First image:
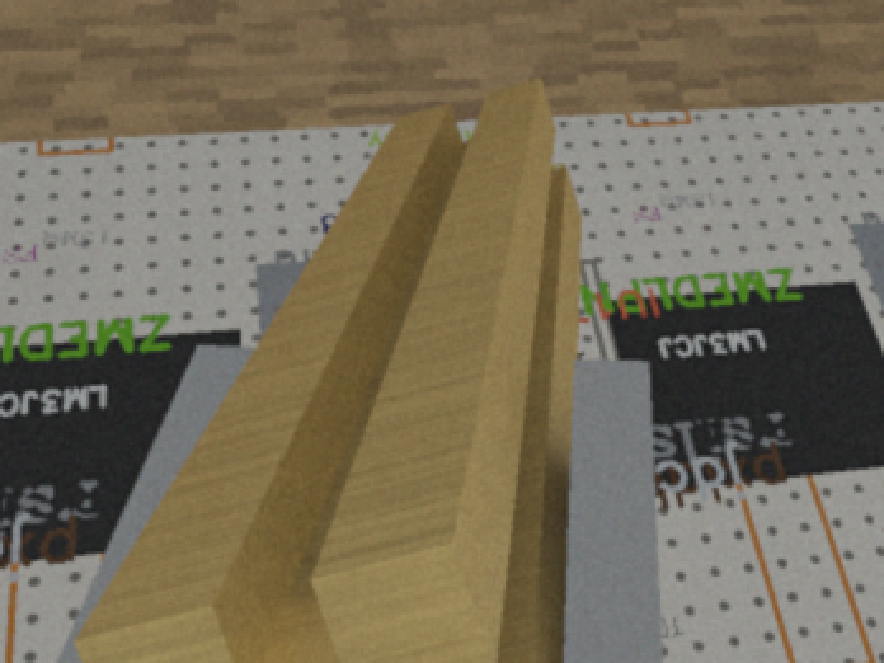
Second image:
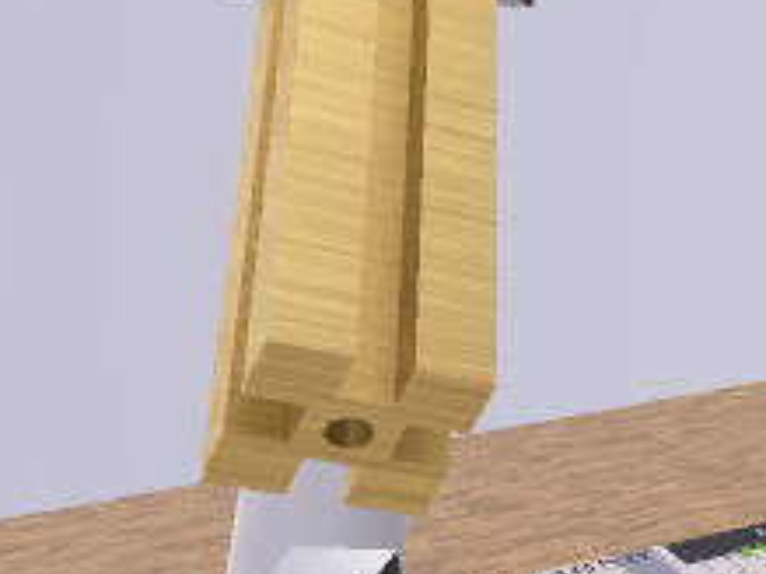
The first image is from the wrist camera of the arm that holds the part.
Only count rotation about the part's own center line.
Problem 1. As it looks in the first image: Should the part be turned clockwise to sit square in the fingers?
yes
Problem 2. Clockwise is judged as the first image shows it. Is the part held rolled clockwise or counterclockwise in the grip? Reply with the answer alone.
counterclockwise
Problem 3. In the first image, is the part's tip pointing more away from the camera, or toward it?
away
